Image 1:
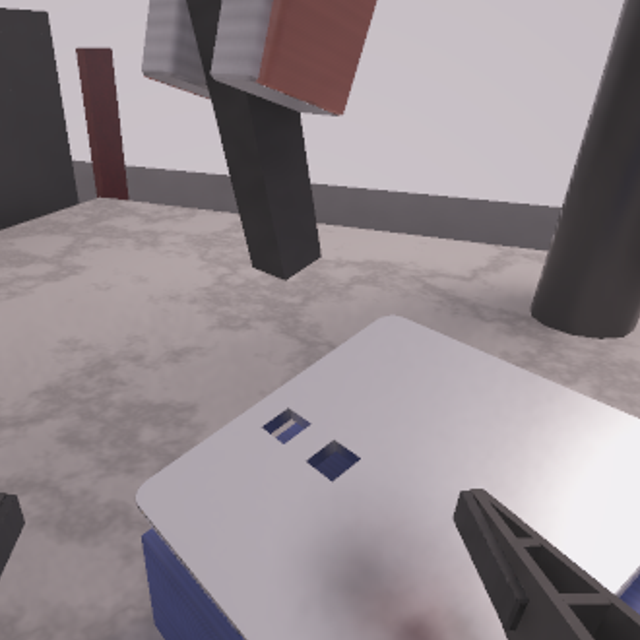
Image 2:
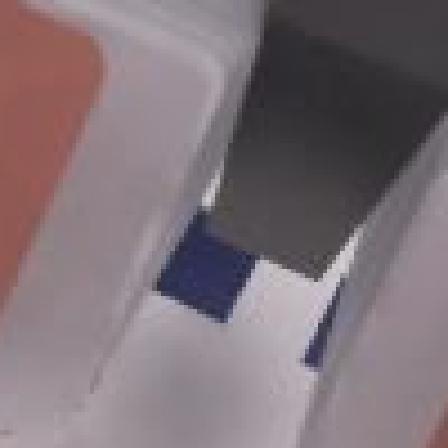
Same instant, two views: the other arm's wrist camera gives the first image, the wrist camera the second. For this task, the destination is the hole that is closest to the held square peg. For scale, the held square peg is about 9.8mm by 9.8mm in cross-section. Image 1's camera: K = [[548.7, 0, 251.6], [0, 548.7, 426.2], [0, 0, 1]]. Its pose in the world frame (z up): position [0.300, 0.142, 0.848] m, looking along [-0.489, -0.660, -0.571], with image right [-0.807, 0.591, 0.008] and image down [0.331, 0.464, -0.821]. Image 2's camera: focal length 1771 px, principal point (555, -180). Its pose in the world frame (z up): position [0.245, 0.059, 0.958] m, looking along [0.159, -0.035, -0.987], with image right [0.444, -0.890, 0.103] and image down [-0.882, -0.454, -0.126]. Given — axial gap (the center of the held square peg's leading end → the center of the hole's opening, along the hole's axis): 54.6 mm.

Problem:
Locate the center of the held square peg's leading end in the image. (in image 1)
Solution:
(286, 263)
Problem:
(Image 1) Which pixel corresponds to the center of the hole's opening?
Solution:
(333, 460)
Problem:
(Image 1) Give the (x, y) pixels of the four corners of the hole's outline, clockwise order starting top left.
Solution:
(305, 461), (334, 439), (361, 458), (332, 482)
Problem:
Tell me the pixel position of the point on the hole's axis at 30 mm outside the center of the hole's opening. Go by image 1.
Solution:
(316, 371)
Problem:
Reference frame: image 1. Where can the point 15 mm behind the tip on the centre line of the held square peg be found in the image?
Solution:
(271, 187)
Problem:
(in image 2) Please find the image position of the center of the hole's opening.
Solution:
(204, 259)
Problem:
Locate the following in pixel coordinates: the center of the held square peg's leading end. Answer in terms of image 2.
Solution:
(286, 200)
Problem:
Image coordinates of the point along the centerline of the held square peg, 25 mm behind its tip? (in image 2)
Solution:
(320, 134)
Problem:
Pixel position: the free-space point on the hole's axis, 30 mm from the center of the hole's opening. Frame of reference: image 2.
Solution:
(220, 211)
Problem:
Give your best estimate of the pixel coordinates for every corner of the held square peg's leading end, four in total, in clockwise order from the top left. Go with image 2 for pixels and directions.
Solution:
(256, 120), (367, 169), (317, 283), (203, 233)
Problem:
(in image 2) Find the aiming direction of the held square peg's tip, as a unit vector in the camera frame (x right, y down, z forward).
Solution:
[-0.23, 0.37, 0.90]
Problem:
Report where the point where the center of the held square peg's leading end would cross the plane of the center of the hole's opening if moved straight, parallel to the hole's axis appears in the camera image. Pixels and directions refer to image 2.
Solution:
(241, 292)
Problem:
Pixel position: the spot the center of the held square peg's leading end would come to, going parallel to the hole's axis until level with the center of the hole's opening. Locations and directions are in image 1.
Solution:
(323, 447)
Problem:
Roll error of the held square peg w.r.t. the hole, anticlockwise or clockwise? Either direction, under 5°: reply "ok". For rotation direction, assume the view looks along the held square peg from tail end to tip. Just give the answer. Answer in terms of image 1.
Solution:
ok
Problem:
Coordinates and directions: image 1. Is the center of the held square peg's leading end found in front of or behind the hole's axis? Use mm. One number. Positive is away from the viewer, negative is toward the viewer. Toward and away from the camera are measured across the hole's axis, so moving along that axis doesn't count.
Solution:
4.9
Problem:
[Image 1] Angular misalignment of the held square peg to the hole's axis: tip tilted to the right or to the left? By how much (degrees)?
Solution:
0°
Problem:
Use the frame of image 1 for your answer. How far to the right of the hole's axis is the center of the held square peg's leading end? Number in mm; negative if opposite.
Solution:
-1.8
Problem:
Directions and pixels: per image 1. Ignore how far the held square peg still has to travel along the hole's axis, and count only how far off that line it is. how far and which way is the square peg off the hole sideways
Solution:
1.8 mm left
